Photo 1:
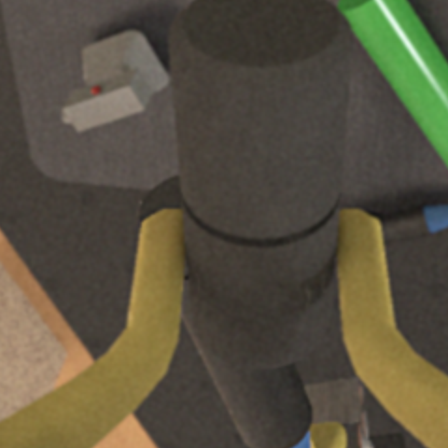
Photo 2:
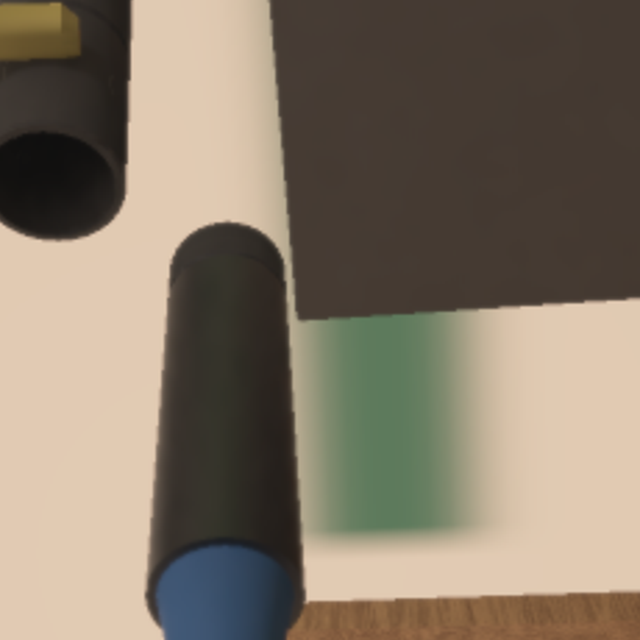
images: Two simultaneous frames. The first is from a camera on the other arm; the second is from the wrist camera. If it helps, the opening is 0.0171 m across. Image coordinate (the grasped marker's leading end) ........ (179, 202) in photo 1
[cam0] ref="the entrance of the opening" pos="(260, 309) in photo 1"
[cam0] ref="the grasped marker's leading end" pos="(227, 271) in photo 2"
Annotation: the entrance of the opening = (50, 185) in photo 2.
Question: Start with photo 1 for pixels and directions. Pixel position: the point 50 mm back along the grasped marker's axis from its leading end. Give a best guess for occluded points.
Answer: (257, 377)
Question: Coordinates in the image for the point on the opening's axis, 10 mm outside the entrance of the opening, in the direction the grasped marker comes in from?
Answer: (260, 351)
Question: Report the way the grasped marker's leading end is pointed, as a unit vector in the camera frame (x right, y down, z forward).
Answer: [-0.26, -0.78, -0.57]
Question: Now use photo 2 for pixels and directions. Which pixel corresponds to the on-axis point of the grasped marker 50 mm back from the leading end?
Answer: (226, 501)
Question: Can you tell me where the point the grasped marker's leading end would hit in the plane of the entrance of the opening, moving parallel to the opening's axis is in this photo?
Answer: (227, 261)
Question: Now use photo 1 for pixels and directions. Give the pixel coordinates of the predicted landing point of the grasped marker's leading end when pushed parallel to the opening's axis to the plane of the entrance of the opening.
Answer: (178, 194)
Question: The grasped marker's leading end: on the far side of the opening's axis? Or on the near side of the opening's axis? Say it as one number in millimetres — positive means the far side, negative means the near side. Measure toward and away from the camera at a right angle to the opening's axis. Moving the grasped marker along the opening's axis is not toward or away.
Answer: 24.1
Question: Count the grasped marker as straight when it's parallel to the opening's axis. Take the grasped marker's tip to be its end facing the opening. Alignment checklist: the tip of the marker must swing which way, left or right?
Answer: right
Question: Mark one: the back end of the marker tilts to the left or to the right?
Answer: right
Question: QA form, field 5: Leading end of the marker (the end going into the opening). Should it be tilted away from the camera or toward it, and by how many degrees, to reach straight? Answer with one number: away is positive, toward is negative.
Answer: -2.8°
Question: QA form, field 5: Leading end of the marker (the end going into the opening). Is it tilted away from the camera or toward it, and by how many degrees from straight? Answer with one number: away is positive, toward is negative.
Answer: 2.8°
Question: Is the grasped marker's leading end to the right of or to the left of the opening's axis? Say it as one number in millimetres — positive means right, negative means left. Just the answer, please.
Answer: -11.7
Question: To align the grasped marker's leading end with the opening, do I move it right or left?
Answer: Right
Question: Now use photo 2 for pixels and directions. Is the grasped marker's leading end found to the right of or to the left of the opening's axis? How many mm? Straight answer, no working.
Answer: Right, 24.0 mm
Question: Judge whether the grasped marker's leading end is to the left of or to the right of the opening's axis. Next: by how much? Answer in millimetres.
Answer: Right, 24.0 mm
